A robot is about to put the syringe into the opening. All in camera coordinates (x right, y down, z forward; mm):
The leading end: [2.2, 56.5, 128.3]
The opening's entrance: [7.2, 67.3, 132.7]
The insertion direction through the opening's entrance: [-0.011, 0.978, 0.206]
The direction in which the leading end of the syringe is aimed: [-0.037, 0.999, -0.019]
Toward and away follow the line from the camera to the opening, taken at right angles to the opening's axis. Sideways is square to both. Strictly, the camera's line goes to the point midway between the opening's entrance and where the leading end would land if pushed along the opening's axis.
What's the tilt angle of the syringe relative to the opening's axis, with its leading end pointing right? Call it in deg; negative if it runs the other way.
-1
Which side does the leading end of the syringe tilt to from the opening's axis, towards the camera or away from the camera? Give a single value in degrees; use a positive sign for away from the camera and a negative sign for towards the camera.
-13
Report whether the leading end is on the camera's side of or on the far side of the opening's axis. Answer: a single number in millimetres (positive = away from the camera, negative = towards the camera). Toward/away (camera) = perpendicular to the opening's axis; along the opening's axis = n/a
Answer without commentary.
-2.4
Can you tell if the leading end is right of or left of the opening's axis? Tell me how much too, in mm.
left, 5.0 mm
